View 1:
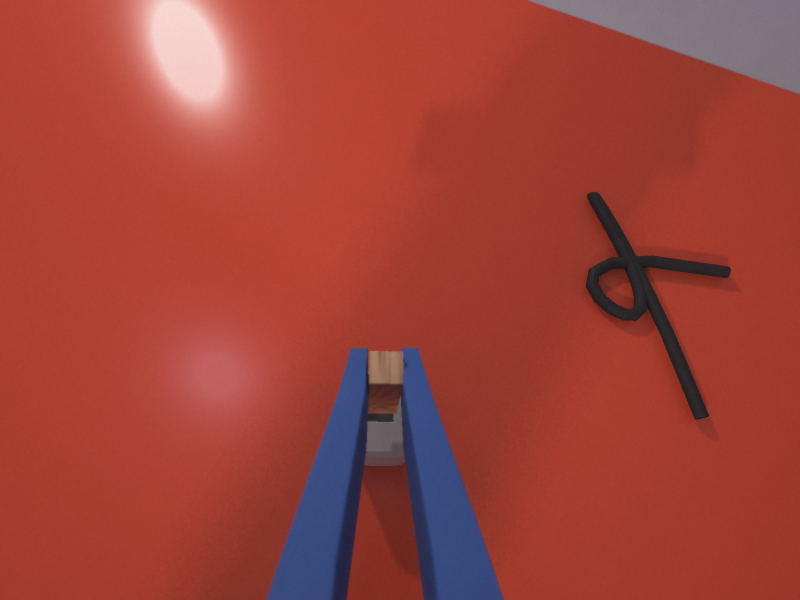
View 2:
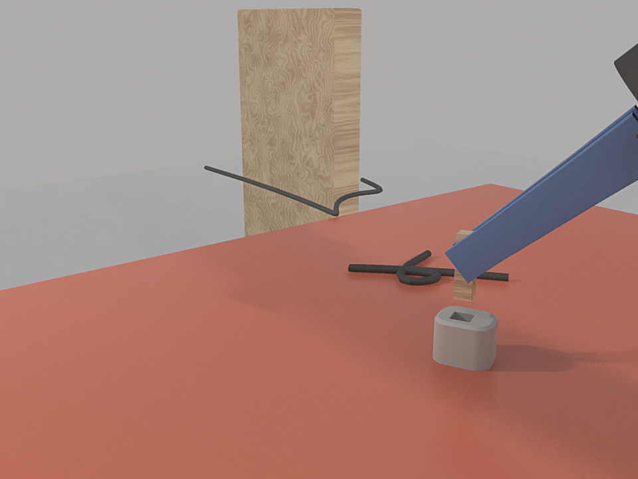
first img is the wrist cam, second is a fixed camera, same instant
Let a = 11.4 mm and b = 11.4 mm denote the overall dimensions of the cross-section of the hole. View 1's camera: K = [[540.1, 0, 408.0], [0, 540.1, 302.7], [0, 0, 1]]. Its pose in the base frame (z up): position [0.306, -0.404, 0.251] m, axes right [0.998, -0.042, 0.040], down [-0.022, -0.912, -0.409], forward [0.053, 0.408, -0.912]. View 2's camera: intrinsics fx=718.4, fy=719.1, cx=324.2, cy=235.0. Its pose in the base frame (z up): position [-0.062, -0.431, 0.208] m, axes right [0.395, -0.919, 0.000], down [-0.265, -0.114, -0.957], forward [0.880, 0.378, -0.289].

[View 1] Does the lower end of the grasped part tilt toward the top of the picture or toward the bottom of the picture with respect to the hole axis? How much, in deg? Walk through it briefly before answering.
Lower end at (382, 399)
30 mm back along its center line: (385, 374)
If it were straight, that would be at (381, 375)
The difference has a component of 1.3 px toward the top of the picture
At about 3.17 px/mm, that's 1.3 / 3.17 = 0.4 mm
Its upper end leans asin(0.4 / 30) = 1° that way, so its lower end points toward the bottom of the picture
=> down, 1°
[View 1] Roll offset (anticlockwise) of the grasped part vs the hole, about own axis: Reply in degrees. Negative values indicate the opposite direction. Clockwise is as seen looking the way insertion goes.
2
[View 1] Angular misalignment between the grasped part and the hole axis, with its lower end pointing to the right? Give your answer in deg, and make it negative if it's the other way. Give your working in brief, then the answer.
Lower end at (382, 399)
30 mm back along its center line: (385, 374)
If it were straight, that would be at (381, 375)
The difference has a component of 3.9 px to the right
At about 3.28 px/mm, that's 3.9 / 3.28 = 1.2 mm
Its upper end leans asin(1.2 / 30) = 2° that way, so its lower end points to the left
=> -2
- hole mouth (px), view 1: (378, 406)
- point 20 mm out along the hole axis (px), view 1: (378, 392)
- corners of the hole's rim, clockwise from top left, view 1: (364, 391), (394, 391), (393, 421), (362, 421)
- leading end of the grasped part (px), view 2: (464, 297)
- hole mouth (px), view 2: (462, 316)
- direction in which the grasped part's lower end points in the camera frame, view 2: [-0.01, 0.97, 0.25]
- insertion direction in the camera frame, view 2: [0.00, 0.96, 0.29]
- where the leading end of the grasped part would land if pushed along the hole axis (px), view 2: (463, 315)
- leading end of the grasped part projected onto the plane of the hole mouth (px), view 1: (382, 406)
